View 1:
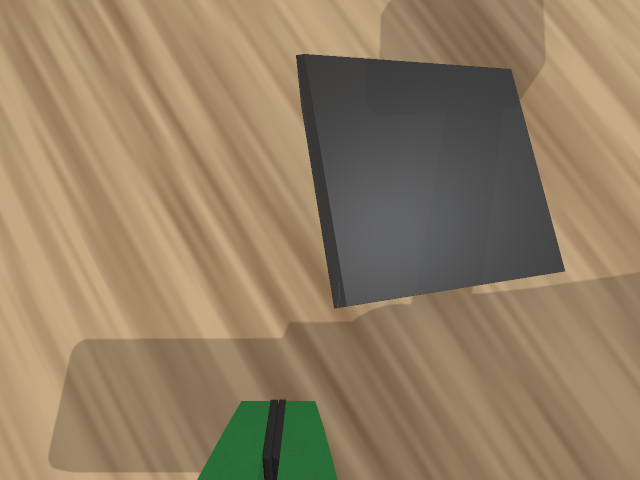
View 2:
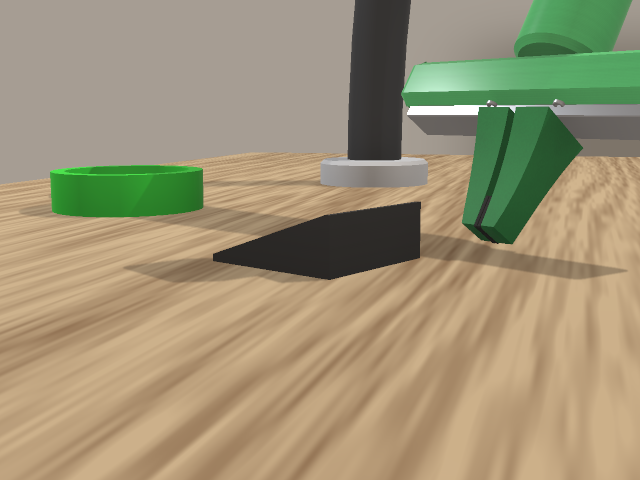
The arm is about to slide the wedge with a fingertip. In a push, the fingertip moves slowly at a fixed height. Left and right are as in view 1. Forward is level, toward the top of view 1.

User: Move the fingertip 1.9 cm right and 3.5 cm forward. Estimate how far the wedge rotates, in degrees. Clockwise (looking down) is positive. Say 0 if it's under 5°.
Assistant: 0

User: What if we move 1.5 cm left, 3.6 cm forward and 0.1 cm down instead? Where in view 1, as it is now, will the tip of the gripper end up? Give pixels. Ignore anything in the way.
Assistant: [225, 271]
